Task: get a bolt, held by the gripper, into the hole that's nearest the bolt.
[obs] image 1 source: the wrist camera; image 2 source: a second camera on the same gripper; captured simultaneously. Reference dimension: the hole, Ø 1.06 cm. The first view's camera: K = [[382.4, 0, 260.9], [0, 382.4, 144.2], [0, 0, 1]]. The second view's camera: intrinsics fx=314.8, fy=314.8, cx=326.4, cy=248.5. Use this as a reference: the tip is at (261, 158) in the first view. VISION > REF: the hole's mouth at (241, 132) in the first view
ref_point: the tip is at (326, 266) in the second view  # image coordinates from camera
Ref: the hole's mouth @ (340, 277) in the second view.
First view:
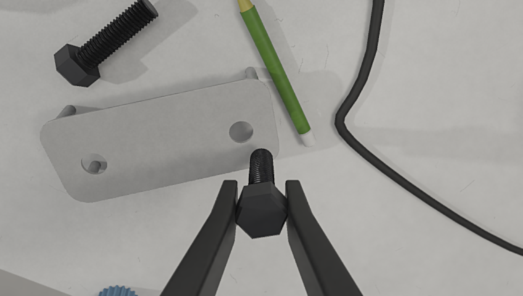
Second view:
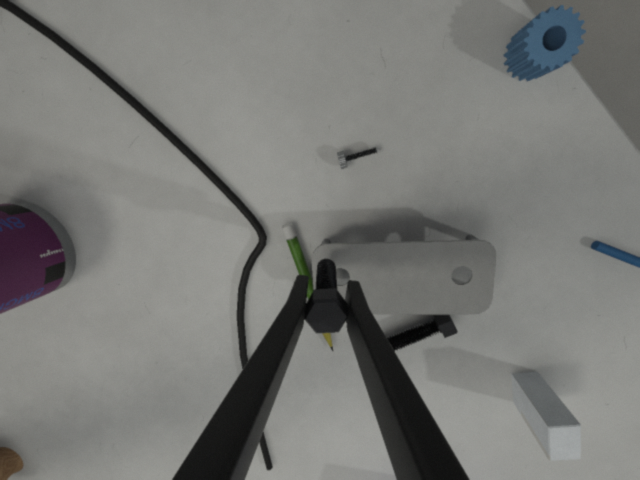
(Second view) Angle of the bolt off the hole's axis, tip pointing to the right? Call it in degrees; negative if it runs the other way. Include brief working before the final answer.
Tip at (326, 266)
30 mm back along its center line: (326, 297)
If it were straight, that would be at (318, 289)
The difference has a component of 9.7 px to the right
At about 2.35 px/mm, that's 9.7 / 2.35 = 4.1 mm
Its tail end leans asin(4.1 / 30) = 8° that way, so its tip points to the left
=> -8

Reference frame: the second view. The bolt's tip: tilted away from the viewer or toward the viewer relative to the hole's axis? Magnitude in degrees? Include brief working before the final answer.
If it were straight, the bolt would be seen about 20° from end-on
It's seen about 26° from end-on
Its tail end leans 26 - 20 = 6° away from the viewer, so its tip points toward the viewer
=> toward, 6 deg

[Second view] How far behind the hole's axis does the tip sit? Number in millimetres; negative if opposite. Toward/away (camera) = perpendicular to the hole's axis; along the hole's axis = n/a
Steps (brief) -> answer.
The second view: tip at (326, 266), hole at (340, 277)
The first view: tip at (261, 158), hole at (241, 132)
Let g be the gap along the axis, d the offset away from the second view's camera, and s the offset to the right in the second view
s ≈ -8.5 mm
In the second view it looks -3.7 mm out along the axis: 0.36 g + 0.93 d + 0.06 s = -3.7
In the first view it looks 12.3 mm out along the axis: 0.45 g - 0.86 d - 0.23 s = 12.3
Solving: g = 9.4 mm, d = -7.1 mm
=> -7.1
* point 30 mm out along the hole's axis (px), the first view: (247, 169)
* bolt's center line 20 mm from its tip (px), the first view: (261, 180)
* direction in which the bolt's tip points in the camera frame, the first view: [0.00, -0.38, 0.92]
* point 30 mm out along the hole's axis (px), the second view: (335, 300)
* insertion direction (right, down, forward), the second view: [0.11, -0.27, 0.96]
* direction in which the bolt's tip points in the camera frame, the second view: [0.00, -0.38, 0.92]
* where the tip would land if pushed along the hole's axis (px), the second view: (328, 261)
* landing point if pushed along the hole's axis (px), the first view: (258, 147)

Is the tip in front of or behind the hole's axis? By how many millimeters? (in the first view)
behind, 9.3 mm

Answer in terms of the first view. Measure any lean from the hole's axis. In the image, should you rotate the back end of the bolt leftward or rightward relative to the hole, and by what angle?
Rightward, 6°

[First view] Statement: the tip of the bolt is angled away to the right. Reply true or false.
true

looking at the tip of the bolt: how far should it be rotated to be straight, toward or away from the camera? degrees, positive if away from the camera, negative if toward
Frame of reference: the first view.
-7°

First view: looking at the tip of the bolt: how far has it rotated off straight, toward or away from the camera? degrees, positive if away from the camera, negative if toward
+7°
